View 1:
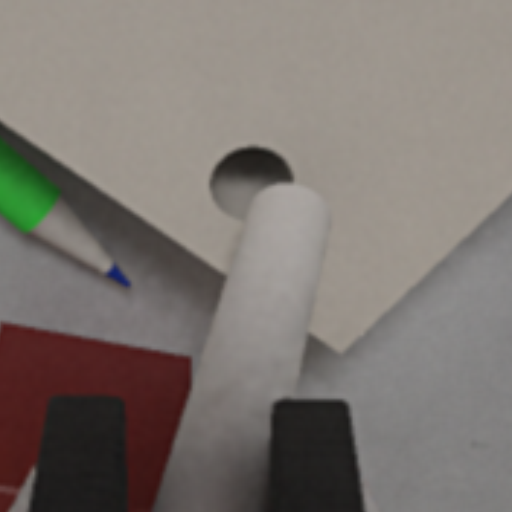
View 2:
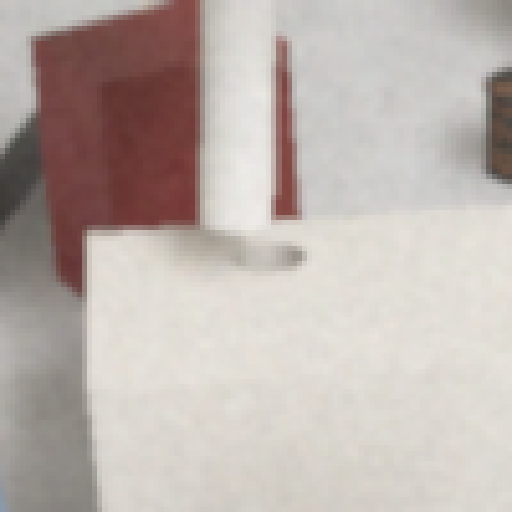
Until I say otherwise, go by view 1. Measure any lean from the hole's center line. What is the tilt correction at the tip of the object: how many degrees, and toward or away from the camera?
4° away from the camera

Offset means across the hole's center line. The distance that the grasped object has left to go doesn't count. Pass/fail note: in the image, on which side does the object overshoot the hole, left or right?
Right

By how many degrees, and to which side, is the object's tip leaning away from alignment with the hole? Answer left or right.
12 degrees, right

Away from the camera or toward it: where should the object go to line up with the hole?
Toward it
